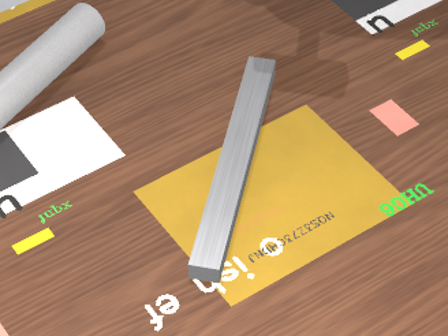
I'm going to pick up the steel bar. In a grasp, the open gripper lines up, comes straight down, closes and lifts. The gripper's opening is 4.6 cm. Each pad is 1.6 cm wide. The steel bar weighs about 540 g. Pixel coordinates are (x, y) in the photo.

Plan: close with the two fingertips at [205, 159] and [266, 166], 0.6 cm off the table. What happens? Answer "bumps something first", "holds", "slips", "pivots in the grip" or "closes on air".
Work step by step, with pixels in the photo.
Way in: clear.
The fingers overlap it by 0.9 cm from their tips.
Width at the pads: 2.1 cm
Once gripped, the pads press on it head-on.
Weight: about 540 g
Center of mass: [235, 161], 0.1 cm horizontally from the middle of where it's gripped
The pads can hold that.
Answer: holds
